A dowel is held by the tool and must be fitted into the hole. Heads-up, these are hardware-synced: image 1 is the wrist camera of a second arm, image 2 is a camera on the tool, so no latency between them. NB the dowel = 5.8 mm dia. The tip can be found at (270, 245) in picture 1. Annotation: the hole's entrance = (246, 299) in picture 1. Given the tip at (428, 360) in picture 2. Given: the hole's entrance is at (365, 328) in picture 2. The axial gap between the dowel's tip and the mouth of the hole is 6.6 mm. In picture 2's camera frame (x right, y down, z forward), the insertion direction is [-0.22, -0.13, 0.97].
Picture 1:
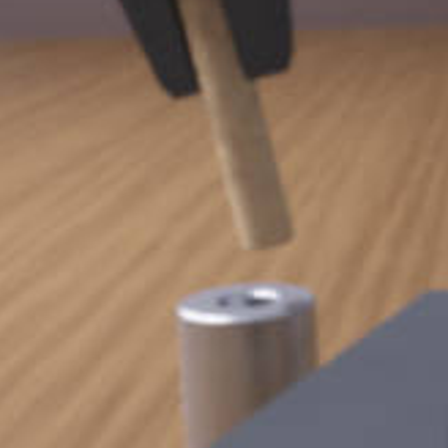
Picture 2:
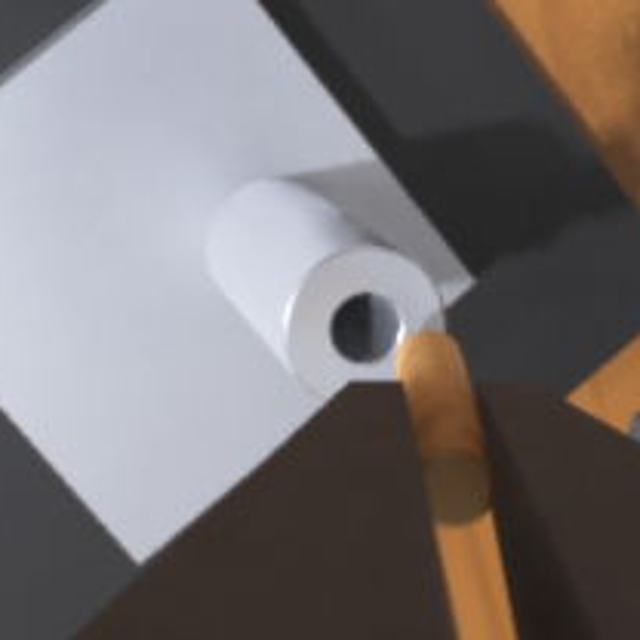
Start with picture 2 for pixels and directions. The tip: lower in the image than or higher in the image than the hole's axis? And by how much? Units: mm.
1.6 mm lower
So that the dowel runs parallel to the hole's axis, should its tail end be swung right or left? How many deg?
12.8 degrees right
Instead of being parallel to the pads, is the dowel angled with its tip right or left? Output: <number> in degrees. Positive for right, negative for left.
0.0
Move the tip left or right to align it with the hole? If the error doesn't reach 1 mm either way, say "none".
Left
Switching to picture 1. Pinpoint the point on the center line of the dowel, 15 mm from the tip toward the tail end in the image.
(235, 112)
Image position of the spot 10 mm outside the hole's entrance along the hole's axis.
(241, 211)
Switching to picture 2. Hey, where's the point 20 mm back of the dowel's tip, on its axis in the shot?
(440, 419)
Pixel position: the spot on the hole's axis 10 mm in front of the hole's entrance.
(393, 353)
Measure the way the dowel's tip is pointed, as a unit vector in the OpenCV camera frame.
[0.00, -0.13, 0.99]
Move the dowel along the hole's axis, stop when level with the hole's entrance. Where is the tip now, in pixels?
(409, 344)
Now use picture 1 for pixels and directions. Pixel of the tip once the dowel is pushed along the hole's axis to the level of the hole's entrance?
(273, 305)
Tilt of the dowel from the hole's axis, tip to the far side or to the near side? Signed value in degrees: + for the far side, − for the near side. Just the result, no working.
-6.0
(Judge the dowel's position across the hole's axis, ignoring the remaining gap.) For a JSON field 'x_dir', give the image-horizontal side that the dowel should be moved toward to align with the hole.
left
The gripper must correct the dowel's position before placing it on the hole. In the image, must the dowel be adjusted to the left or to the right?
To the left
